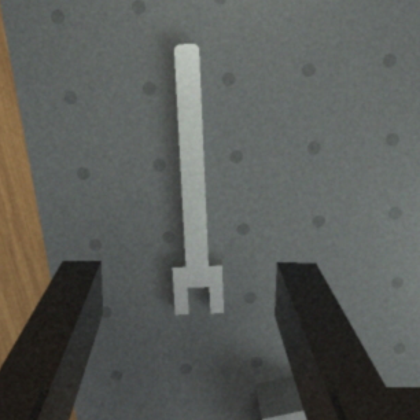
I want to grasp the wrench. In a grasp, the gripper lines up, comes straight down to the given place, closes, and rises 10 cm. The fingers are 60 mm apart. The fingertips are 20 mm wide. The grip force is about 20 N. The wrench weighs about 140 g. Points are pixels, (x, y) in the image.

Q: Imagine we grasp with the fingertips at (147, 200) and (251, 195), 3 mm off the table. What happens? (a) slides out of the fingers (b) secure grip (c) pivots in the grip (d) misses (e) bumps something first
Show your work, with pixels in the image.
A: Way in: clear.
The fingers overlap it by 5 mm from their tips.
Width at the pads: 12 mm
Once gripped, the pads press on it head-on.
Weight: about 140 g
Center of mass: (193, 196), 1 mm horizontally from the middle of where it's gripped
The pads can hold that.
Answer: b
